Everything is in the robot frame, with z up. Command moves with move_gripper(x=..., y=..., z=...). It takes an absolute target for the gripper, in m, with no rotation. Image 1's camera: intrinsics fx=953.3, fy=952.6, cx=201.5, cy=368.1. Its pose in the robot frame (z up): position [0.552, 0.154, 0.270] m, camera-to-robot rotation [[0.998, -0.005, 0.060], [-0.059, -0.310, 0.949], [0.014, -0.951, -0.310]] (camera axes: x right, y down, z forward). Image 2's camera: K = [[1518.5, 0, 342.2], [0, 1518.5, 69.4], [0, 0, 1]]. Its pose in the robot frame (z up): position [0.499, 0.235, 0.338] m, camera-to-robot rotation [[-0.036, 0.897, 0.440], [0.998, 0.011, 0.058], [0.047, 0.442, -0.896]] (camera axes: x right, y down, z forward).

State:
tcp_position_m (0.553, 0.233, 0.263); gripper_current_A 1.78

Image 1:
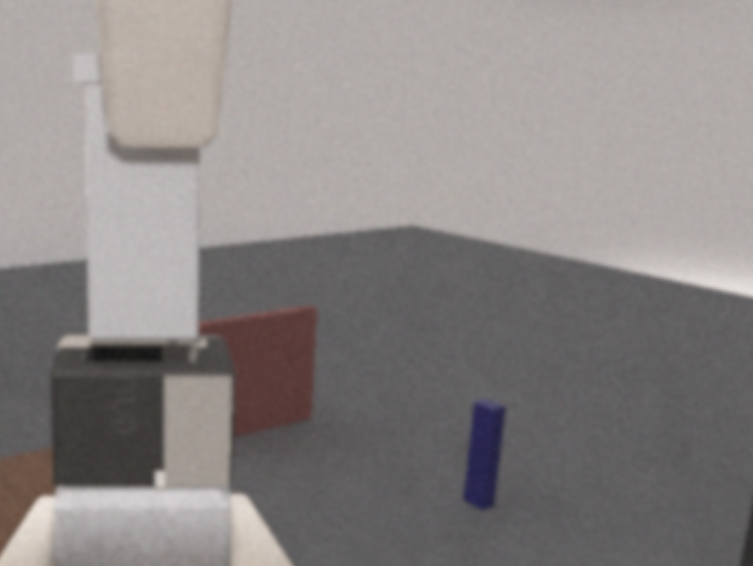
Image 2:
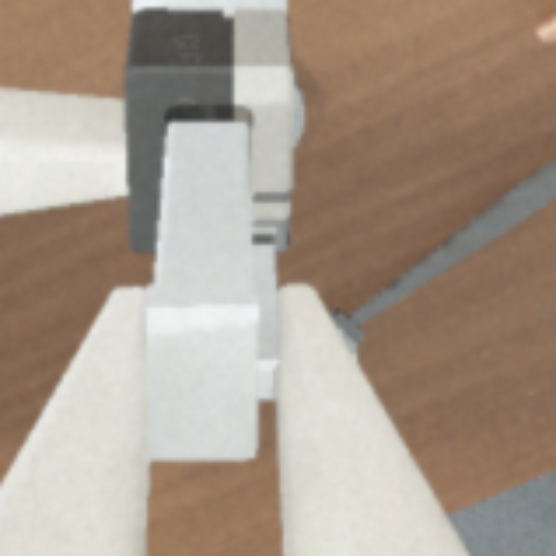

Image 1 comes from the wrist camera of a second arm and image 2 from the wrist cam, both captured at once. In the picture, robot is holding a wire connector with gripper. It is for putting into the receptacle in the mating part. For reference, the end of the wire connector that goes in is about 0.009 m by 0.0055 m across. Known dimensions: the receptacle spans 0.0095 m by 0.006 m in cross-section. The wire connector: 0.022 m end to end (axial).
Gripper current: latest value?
1.78 A

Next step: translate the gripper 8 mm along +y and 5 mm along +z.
move_gripper(x=0.553, y=0.241, z=0.268)
